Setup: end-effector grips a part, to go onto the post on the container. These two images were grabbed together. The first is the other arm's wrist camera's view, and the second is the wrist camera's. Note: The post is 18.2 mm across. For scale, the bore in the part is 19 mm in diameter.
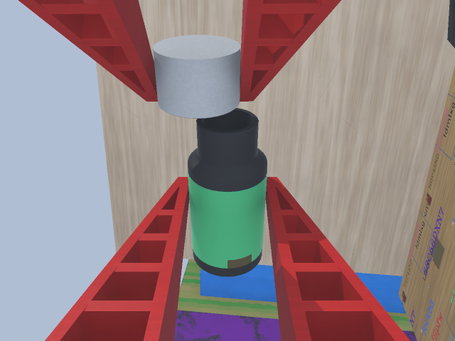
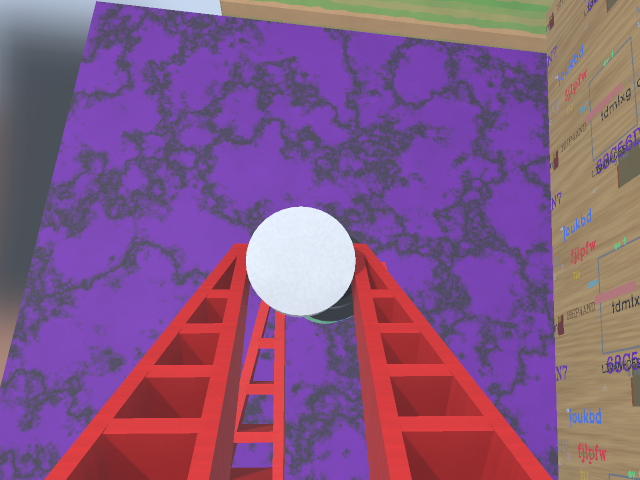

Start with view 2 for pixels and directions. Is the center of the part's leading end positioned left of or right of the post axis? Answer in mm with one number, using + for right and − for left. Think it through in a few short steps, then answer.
Leading end at (300, 268), post at (333, 269)
Gap along the axis ≈ 5.6 mm
Pushed straight on, it lands at (300, 270)
Its miss has a component of 32.6 px left
Scale that way ≈ 4.07 px/mm
Offset = 32.6 / 4.07 = 8.0 mm
Answer: -8.0
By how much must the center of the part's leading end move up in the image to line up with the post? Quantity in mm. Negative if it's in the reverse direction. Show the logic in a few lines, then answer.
Leading end at (300, 268), post at (333, 269)
Gap along the axis ≈ 5.6 mm
Pushed straight on, it lands at (300, 270)
Its miss has a component of 1.1 px down in the image
Scale that way ≈ 4.05 px/mm
Offset = 1.1 / 4.05 = 0.3 mm
Answer: 0.3
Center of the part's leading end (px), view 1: (199, 101)
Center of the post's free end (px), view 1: (227, 119)
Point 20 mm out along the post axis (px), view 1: (227, 50)
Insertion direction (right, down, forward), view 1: [0.00, 0.85, 0.53]
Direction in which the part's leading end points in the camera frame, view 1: [0.00, 0.84, 0.53]
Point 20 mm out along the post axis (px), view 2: (338, 259)
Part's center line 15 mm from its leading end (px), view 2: (300, 260)
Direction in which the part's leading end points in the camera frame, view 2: [-0.04, 0.16, 0.99]
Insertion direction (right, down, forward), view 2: [-0.03, 0.16, 0.99]
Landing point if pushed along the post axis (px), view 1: (199, 119)
